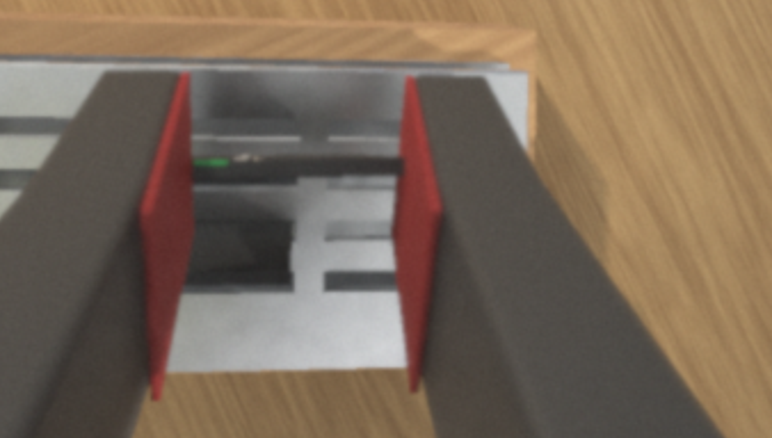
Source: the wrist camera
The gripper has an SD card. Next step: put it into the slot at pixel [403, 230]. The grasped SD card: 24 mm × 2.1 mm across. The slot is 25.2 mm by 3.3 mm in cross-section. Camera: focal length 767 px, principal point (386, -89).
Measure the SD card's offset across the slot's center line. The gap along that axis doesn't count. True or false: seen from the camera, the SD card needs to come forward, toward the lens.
False

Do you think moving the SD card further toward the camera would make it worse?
Yes

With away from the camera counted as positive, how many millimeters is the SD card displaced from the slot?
-16.6 mm

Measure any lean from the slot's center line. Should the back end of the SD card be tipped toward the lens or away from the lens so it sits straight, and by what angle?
Away from the lens, 9.9°

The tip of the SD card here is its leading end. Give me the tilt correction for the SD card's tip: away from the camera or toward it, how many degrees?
Toward the camera, 9.9°

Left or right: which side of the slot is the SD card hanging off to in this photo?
left

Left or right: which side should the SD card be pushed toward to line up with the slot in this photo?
right

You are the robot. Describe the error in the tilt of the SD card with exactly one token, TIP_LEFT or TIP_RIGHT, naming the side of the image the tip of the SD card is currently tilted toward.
TIP_LEFT

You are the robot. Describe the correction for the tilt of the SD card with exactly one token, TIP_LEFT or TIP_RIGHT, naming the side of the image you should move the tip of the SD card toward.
TIP_RIGHT

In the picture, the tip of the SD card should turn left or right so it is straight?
right
